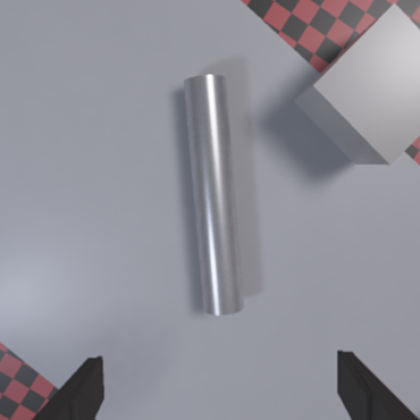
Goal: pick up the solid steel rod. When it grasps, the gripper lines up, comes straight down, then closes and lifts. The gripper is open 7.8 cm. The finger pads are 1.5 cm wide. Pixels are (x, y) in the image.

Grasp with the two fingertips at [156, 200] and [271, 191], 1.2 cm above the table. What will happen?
It's held firmly, and lifts cleanly.
